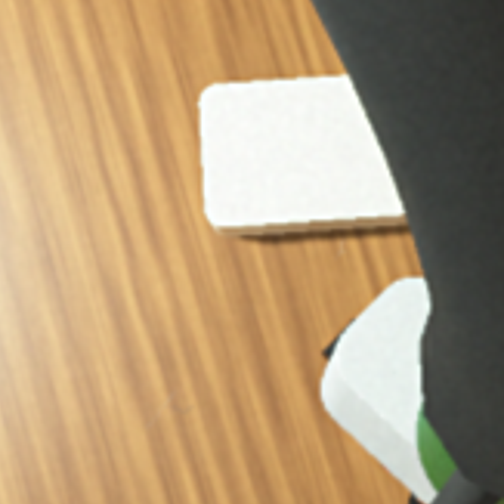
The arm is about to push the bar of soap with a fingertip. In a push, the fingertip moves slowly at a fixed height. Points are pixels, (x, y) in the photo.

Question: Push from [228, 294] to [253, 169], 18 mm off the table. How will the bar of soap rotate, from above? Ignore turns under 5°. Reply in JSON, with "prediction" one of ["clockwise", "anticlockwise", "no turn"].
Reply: {"prediction": "clockwise"}
